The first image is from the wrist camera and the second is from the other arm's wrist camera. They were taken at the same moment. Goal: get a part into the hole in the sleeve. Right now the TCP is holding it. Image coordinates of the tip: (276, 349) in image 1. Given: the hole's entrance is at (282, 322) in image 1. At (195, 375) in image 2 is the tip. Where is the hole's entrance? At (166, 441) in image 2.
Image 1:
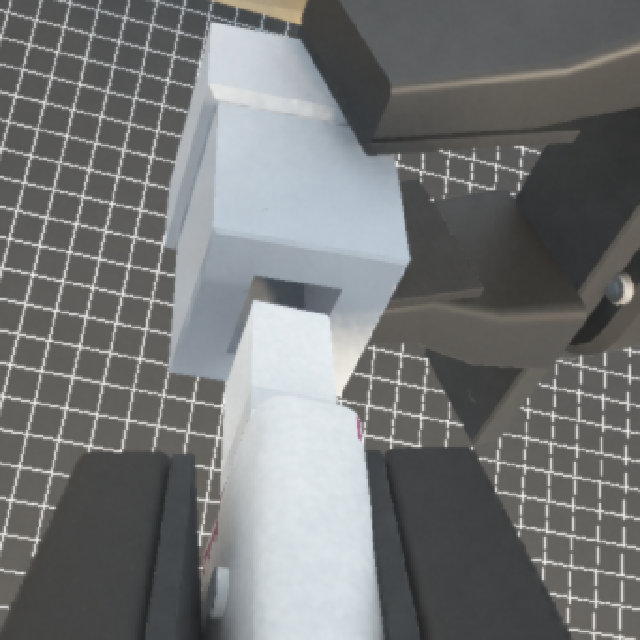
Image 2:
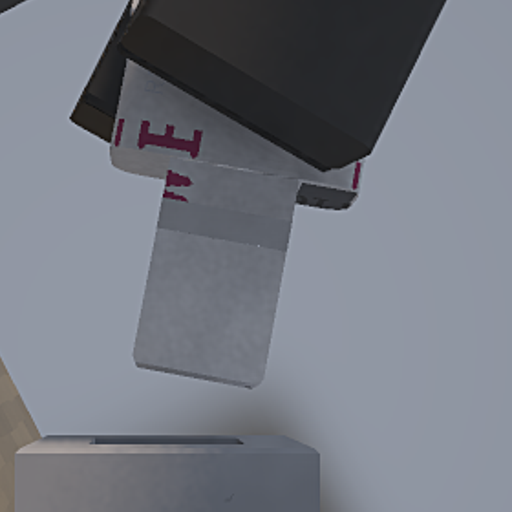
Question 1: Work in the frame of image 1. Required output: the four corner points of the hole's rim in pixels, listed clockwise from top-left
(254, 275), (342, 289), (307, 364), (226, 353)
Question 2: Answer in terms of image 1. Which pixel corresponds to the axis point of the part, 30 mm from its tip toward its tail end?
(279, 615)
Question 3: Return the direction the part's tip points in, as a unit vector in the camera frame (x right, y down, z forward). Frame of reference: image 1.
[0.00, -0.54, 0.84]
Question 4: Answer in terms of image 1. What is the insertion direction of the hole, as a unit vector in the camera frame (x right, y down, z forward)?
[-0.01, -0.69, 0.72]
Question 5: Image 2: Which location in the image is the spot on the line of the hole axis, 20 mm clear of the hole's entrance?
(166, 219)
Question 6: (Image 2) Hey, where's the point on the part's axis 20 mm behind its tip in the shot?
(234, 165)
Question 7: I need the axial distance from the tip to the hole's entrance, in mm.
6 mm
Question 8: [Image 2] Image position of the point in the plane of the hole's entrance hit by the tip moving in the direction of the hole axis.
(195, 440)
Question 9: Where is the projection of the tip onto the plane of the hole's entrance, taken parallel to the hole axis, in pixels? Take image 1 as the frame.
(275, 304)
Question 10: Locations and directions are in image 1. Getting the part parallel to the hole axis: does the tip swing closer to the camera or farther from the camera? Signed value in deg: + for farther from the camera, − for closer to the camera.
-11
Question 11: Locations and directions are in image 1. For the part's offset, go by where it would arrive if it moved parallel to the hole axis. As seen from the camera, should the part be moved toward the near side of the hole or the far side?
far
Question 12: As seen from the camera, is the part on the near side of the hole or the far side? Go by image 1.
near
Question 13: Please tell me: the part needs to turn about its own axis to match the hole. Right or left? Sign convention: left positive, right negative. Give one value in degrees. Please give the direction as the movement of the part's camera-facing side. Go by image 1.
1
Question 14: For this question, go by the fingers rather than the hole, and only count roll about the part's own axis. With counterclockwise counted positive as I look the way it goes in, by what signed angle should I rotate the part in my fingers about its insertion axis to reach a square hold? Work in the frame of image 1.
16°
